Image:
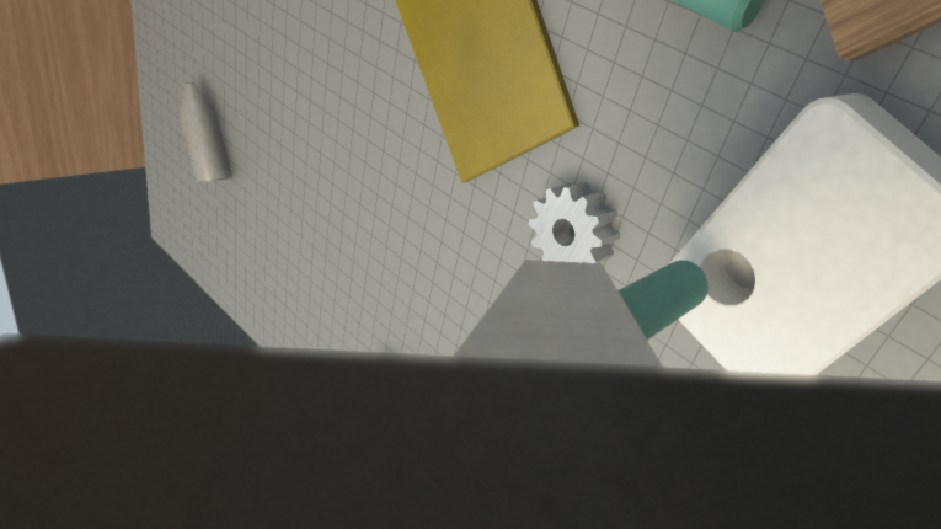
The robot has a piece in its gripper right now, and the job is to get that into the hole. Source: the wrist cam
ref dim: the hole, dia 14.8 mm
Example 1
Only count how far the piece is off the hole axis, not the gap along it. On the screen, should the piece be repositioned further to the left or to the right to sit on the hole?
It should be repositioned further to the right.
